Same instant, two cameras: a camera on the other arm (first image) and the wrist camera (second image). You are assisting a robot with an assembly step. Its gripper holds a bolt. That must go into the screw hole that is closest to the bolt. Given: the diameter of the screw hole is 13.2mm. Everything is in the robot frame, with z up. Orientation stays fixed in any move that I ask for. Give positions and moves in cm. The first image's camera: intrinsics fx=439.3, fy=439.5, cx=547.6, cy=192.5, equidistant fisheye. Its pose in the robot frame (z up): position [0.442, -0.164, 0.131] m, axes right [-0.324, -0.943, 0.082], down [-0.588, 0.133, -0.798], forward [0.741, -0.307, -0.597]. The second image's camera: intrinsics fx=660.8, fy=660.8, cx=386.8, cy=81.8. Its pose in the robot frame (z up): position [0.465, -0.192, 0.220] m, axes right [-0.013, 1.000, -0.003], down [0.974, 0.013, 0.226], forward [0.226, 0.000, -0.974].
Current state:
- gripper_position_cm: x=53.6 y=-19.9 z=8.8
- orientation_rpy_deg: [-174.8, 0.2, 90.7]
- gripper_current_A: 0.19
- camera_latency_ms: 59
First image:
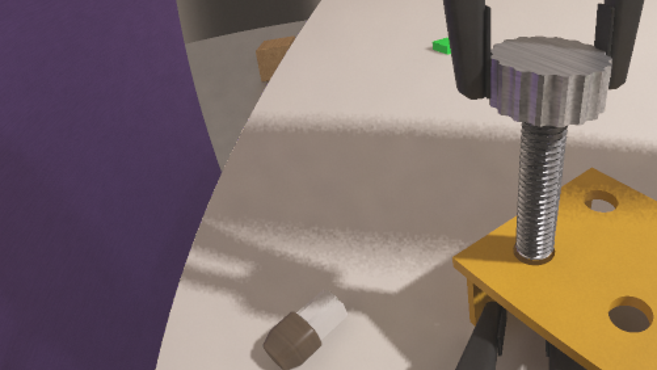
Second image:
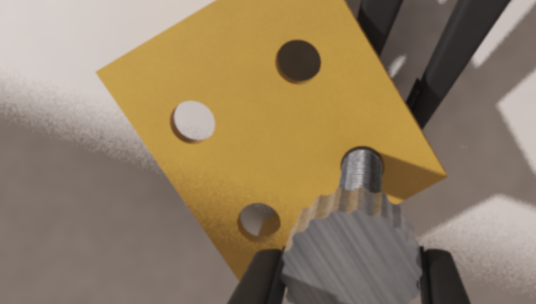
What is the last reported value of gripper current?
0.19 A

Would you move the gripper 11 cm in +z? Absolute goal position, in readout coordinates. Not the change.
x=53.6 y=-19.9 z=19.8
